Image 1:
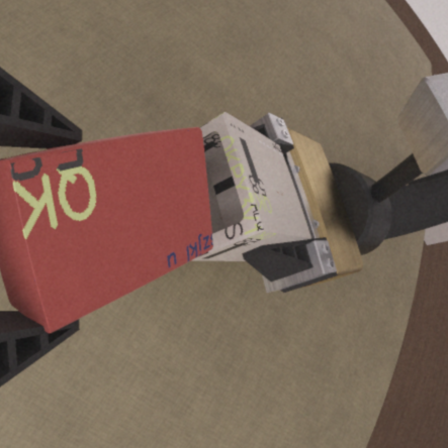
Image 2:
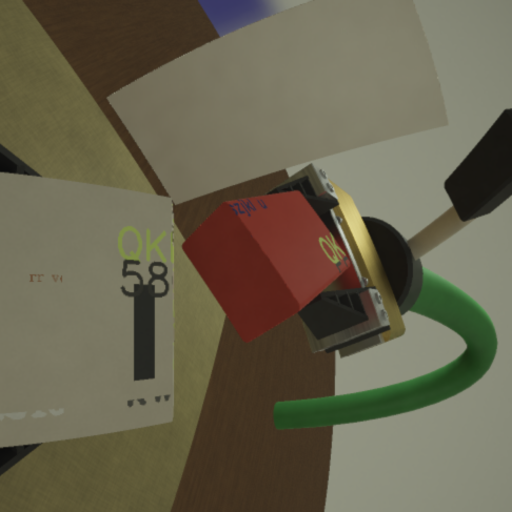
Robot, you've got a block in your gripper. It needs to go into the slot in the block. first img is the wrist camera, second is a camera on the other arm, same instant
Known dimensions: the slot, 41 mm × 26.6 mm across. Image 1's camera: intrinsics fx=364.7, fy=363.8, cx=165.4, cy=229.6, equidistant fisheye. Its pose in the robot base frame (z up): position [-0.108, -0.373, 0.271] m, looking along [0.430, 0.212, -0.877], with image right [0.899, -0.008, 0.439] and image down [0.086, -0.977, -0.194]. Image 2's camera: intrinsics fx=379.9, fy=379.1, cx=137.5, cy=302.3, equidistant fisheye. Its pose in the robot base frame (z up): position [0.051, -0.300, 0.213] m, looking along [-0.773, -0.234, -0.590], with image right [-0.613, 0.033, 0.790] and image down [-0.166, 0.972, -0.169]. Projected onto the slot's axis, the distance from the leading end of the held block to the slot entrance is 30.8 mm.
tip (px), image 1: [178, 189]
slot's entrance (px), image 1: [205, 185]
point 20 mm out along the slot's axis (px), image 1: [174, 176]
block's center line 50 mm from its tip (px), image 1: [41, 233]
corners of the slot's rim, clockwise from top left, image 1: [170, 157], [217, 128], [245, 219], [192, 242]
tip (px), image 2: [236, 274]
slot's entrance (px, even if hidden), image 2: [136, 310]
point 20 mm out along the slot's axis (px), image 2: [192, 310]
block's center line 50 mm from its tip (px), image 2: [297, 245]
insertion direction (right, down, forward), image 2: [-0.86, -0.01, -0.51]
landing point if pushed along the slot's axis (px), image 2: [152, 268]
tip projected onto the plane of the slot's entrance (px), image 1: [228, 201]

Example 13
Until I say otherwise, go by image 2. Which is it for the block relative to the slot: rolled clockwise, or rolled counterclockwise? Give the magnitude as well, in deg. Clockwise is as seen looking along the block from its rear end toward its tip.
clockwise, 27°

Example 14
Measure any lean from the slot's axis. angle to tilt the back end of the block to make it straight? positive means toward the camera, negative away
+13°

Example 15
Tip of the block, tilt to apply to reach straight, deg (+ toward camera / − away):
-13°

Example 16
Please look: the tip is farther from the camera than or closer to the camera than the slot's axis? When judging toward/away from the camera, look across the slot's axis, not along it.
closer

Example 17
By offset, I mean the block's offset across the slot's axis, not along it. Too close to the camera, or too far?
Too close.

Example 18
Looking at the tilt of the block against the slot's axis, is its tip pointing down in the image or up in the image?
down

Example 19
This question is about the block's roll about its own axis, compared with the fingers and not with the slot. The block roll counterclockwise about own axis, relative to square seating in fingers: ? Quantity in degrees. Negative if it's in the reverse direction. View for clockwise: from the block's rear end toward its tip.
-7

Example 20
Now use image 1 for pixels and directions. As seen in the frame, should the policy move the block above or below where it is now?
Above

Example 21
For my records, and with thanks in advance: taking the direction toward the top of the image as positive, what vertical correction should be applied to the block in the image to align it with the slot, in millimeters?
+4 mm
